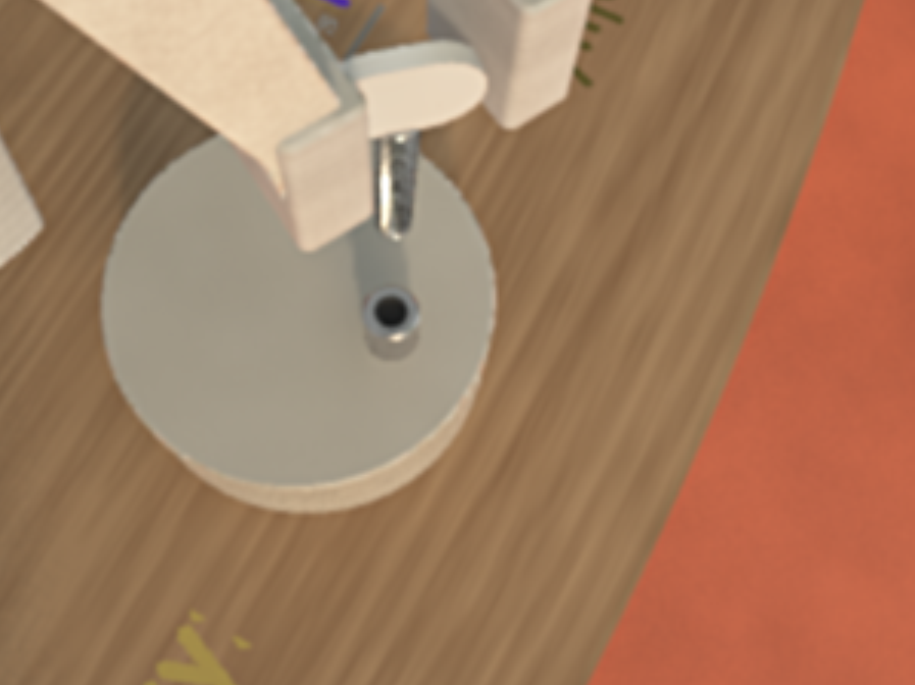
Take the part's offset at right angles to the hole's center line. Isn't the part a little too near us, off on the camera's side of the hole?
No
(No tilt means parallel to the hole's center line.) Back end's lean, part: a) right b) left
a
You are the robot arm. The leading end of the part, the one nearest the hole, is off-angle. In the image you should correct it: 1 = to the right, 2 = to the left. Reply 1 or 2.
1
